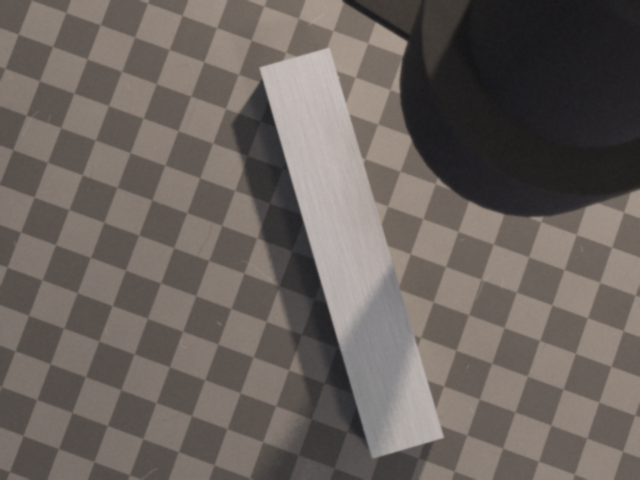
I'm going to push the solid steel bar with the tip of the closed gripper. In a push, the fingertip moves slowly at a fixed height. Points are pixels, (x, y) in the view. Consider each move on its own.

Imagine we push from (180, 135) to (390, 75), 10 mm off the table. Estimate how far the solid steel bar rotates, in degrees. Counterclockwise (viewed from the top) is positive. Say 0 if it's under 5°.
-33

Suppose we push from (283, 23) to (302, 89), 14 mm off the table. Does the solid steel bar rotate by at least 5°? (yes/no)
no

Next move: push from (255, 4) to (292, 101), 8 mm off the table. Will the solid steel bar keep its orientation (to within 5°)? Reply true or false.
true
